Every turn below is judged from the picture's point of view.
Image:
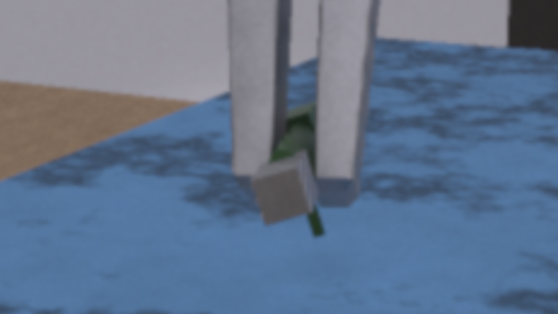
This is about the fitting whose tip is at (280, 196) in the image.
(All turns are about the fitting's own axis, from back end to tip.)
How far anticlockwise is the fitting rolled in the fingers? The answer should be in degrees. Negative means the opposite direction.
18
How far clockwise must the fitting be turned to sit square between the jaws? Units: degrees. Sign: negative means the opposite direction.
18
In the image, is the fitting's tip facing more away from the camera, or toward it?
Toward
